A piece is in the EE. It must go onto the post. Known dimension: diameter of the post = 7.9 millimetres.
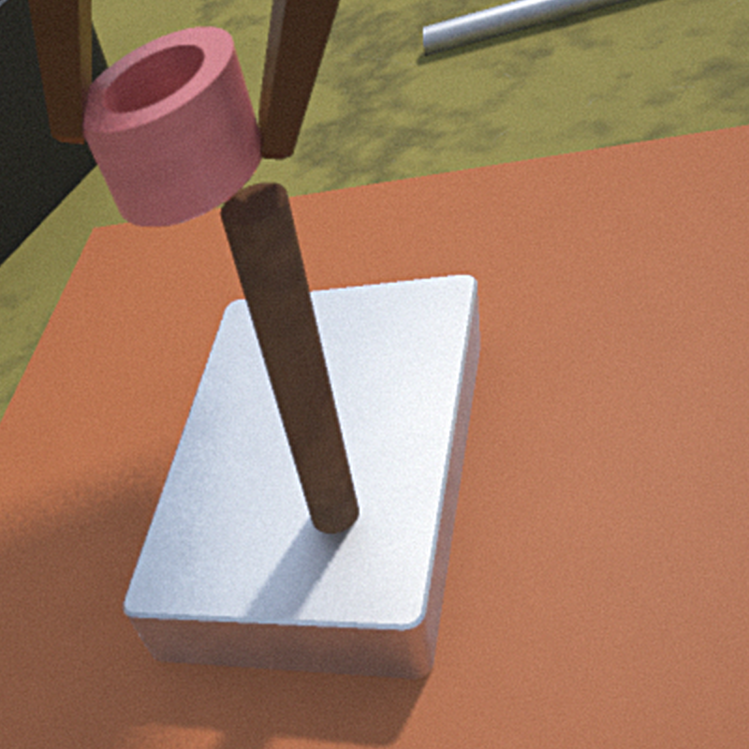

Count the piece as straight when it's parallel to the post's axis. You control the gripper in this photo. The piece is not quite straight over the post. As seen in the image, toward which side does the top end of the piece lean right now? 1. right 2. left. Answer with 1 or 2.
2

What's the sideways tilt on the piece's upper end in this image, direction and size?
Left, 3.0°

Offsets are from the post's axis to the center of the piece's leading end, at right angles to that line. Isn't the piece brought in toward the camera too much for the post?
No

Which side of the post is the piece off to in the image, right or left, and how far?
Left, 5.9 mm
